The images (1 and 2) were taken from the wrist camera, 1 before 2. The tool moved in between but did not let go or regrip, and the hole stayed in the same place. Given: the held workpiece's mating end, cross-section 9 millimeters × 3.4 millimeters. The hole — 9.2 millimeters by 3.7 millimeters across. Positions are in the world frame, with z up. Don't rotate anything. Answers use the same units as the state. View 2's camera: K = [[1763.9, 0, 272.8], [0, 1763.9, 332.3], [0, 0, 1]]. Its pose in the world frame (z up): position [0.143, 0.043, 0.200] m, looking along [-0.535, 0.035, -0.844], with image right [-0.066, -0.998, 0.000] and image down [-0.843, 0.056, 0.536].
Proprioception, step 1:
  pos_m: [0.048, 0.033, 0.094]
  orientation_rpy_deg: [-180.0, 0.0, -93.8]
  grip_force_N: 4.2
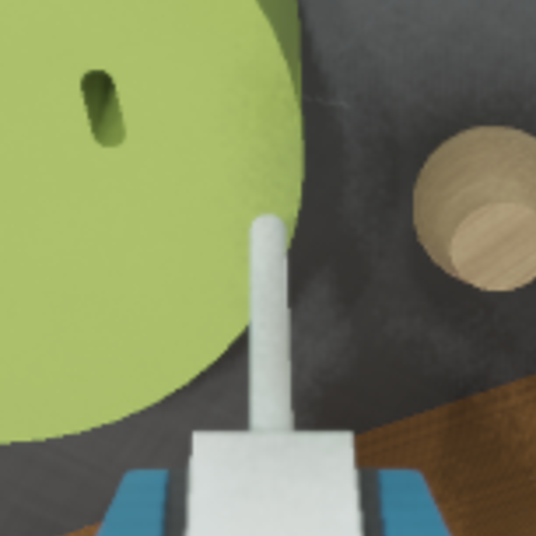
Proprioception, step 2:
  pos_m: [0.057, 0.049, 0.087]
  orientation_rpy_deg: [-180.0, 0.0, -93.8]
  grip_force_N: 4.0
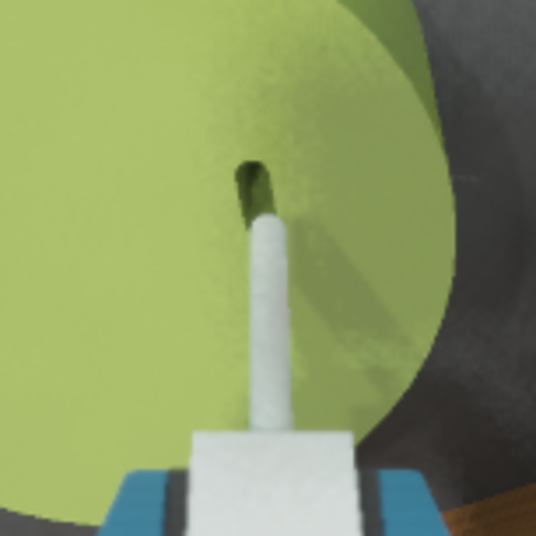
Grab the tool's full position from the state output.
[0.057, 0.049, 0.087]

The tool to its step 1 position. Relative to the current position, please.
[-0.009, -0.016, 0.007]

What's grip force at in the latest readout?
4.0 N
